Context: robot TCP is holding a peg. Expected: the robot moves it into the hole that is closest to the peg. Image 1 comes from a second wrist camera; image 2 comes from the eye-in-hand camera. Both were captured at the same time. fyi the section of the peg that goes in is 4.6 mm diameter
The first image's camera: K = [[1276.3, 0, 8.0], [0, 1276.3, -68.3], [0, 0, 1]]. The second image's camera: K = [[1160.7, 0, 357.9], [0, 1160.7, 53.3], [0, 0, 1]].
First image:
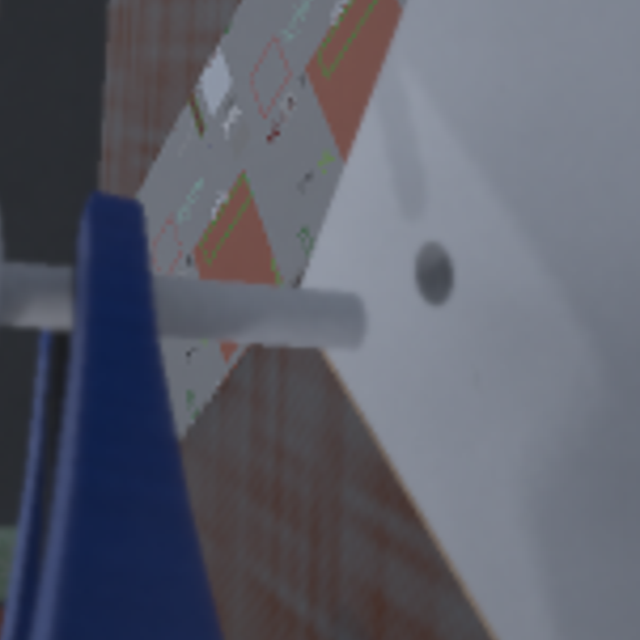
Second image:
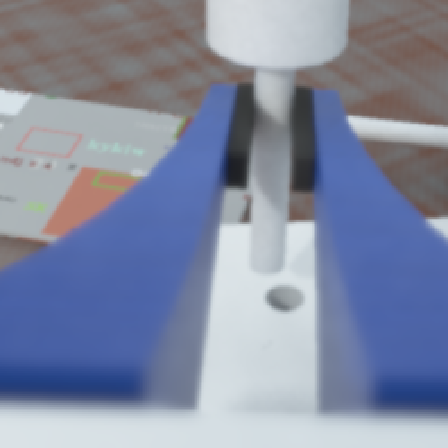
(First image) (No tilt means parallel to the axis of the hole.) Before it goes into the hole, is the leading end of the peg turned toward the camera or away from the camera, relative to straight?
toward
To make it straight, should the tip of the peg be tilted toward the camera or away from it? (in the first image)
The tip should be tilted 4° away from the camera.
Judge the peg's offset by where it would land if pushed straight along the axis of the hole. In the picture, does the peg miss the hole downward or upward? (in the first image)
It misses downward in the picture.
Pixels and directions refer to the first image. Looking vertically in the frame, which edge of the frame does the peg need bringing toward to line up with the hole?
The top edge
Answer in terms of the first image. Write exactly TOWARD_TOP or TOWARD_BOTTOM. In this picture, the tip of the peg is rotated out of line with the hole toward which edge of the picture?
TOWARD_BOTTOM
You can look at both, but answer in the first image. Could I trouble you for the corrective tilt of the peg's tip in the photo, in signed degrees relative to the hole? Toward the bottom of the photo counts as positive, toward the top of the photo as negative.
-4°
